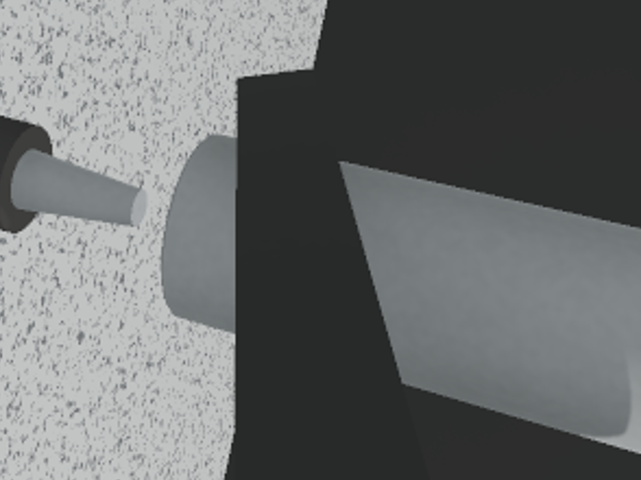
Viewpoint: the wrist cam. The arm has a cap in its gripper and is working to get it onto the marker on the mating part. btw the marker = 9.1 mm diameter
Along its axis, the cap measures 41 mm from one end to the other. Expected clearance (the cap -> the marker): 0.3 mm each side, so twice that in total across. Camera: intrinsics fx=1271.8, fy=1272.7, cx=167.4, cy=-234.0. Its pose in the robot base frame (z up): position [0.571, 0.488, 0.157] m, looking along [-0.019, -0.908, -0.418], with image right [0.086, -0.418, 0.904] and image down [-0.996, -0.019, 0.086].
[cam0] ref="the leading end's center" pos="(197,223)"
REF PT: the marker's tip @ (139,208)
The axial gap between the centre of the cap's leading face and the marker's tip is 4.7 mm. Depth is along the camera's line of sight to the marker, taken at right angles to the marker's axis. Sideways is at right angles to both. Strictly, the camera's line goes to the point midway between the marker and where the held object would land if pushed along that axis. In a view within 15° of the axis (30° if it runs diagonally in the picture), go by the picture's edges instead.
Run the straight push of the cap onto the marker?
Yes. It's lined up and straight, so guide it straight on.
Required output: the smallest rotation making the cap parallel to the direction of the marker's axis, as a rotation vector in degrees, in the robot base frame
[0, 0, 0]
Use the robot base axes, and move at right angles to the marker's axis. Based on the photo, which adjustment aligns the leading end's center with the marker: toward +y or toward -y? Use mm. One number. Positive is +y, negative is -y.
0
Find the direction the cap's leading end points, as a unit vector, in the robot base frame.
[0.00, 0.00, -1.00]
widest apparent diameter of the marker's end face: 38 px
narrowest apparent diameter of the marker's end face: 14 px
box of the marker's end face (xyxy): [131, 189, 147, 227]
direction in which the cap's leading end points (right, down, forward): [-0.90, -0.09, 0.42]
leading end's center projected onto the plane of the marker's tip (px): (139,208)
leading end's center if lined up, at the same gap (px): (197,223)
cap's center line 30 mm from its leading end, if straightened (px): (629,334)
